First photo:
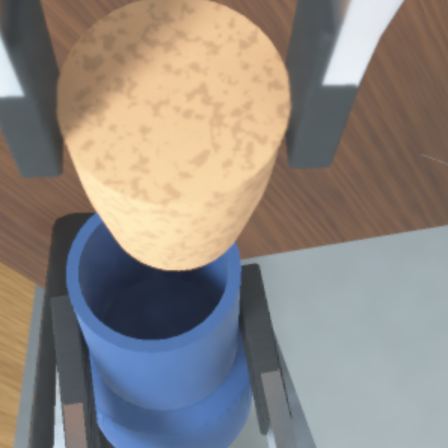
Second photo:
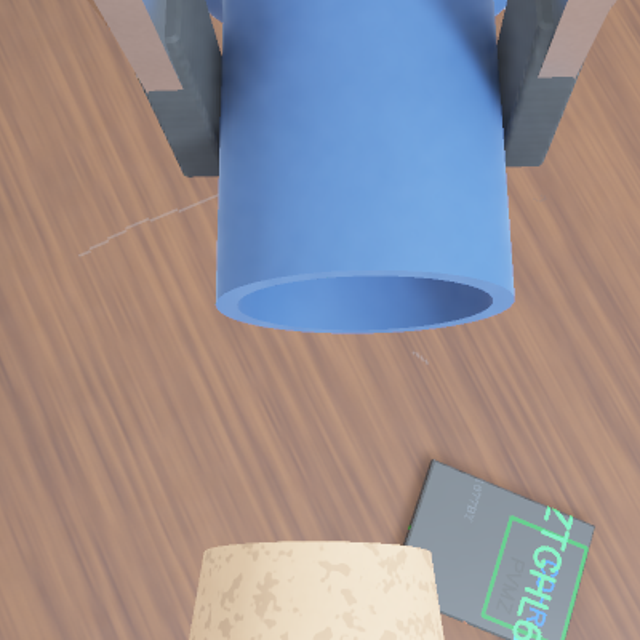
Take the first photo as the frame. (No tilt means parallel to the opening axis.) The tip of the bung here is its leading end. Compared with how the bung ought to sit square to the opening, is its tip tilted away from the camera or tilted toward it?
Away from the camera
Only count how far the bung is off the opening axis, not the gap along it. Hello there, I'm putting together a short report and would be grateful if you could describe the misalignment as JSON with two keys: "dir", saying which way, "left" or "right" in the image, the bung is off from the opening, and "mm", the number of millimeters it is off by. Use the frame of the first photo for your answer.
{"dir": "right", "mm": 6}
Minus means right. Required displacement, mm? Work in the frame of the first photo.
6 mm
